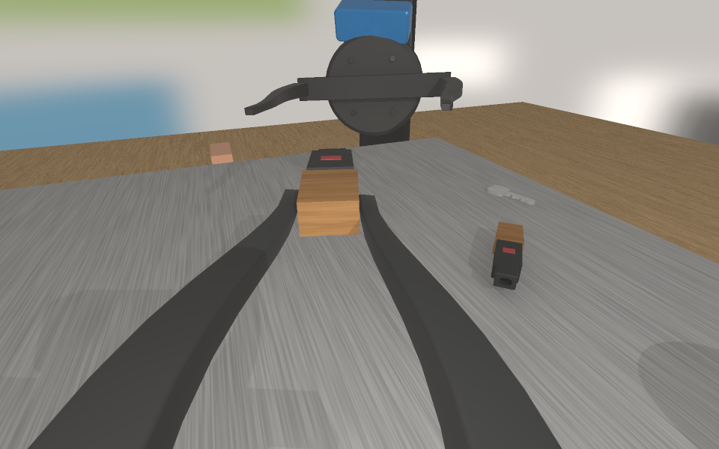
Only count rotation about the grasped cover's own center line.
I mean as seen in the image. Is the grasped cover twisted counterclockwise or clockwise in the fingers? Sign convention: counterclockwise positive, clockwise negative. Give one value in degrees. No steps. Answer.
6.2
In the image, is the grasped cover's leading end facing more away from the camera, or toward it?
away
